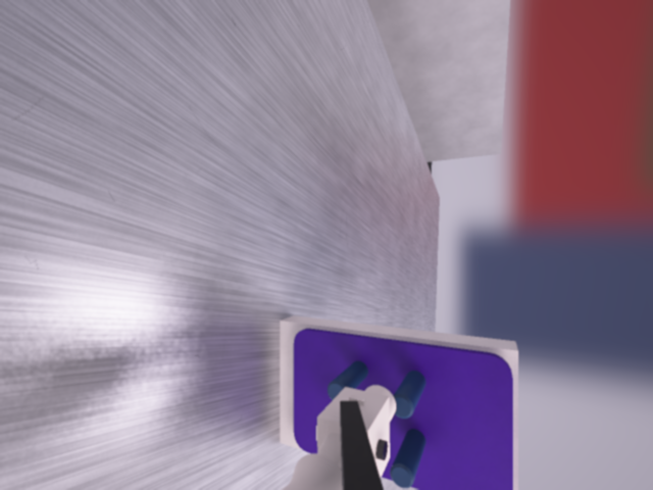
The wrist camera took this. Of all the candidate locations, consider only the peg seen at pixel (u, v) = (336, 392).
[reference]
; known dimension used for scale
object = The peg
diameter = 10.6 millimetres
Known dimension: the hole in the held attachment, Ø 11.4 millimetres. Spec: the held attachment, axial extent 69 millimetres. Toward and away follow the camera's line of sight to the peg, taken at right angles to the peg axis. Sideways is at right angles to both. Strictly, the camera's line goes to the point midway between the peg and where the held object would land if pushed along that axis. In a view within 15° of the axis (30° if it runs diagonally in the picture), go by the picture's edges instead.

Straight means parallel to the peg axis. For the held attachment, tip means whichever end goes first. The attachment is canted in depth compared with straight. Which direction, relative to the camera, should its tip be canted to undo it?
Away from the camera

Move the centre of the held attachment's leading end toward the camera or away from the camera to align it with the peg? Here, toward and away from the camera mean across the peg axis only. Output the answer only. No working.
Away

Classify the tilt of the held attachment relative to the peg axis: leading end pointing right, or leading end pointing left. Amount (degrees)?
Left, 1°
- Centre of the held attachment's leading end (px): (379, 402)
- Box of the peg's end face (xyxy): [328, 383, 344, 401]
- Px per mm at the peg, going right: 2.2
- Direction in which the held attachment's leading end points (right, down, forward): [0.45, -0.04, 0.89]
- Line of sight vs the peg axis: 34°
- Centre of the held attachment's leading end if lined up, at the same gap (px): (331, 396)
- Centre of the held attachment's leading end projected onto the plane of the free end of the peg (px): (382, 397)
